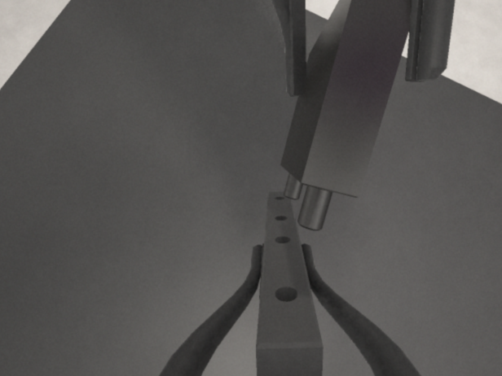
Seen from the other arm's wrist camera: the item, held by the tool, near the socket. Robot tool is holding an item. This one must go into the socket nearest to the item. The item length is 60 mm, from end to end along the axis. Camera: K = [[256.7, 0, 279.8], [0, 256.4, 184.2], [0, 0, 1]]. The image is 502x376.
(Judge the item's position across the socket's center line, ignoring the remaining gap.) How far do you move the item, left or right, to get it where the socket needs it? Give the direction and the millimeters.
5.2 mm left

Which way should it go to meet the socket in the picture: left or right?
Left

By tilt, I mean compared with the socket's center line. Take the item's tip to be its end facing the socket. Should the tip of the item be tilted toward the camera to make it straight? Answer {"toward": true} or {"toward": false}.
{"toward": false}

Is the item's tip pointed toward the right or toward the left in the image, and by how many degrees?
Toward the left, 15°

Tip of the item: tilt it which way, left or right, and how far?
15° to the right

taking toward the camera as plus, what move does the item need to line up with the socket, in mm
-8.3 mm

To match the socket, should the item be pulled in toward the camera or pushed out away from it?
Pushed out
